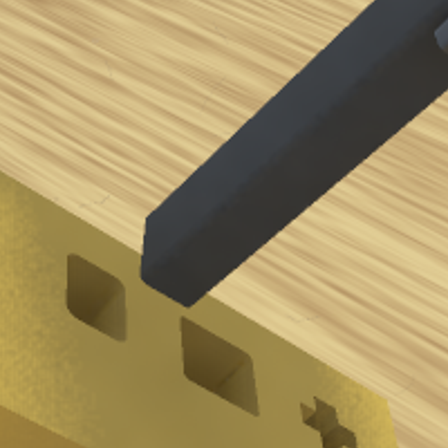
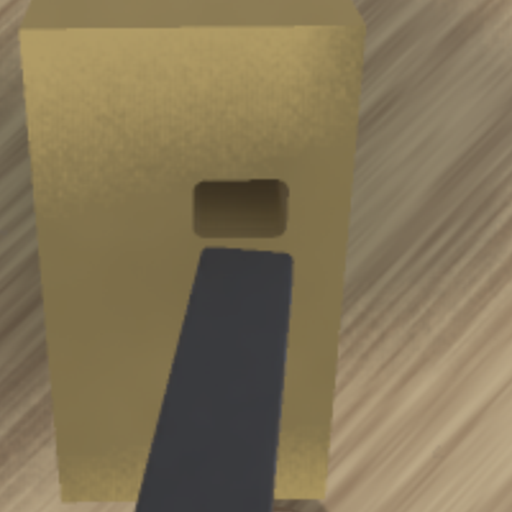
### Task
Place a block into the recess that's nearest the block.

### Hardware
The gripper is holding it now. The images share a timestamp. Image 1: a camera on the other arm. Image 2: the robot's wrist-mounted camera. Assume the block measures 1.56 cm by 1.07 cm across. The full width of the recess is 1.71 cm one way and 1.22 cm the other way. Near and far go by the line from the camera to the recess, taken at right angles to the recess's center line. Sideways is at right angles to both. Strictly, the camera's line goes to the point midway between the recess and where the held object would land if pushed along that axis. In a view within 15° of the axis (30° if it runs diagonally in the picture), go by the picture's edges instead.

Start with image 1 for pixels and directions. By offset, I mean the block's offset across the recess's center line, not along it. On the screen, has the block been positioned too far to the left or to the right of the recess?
It has been positioned too far to the right.
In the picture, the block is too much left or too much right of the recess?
Too much right
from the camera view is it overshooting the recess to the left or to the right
to the right
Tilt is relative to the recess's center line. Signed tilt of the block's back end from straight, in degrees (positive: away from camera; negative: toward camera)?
-9°
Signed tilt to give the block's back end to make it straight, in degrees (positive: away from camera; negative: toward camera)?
+9°
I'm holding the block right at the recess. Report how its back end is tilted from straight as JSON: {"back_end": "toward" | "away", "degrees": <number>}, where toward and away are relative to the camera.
{"back_end": "toward", "degrees": 9}
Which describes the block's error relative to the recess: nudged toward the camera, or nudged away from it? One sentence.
It's nudged away from the camera.
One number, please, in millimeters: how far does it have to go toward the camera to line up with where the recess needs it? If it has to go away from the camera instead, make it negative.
+2.5 mm
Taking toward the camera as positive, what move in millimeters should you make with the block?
2.5 mm
